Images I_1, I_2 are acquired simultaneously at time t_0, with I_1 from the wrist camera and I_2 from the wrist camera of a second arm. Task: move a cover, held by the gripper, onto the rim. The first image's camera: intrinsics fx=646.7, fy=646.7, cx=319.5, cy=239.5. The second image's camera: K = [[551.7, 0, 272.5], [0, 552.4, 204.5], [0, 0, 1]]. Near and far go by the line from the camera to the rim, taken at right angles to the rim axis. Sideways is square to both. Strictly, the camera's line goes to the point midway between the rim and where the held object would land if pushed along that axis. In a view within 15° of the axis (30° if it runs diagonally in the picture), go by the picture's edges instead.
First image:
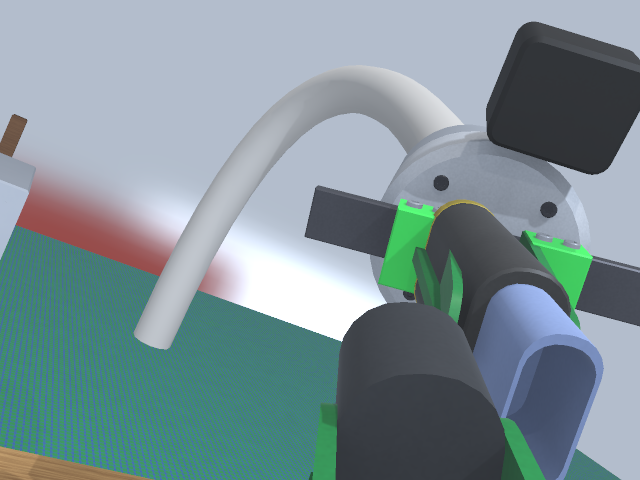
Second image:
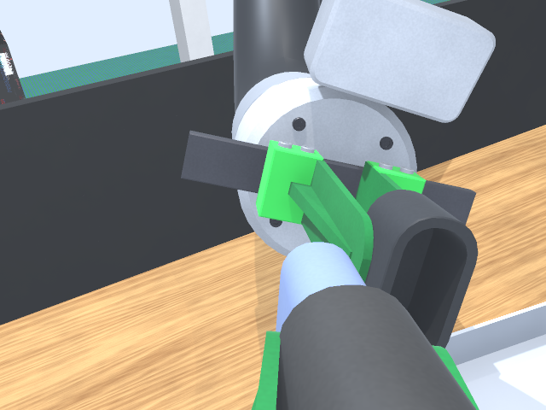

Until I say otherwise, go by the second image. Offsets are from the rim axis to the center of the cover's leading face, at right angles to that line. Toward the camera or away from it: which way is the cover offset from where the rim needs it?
Away
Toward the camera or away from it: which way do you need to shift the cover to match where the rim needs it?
Toward
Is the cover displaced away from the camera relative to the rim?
Yes
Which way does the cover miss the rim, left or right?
right
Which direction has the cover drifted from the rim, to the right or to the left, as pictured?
It has drifted to the right.
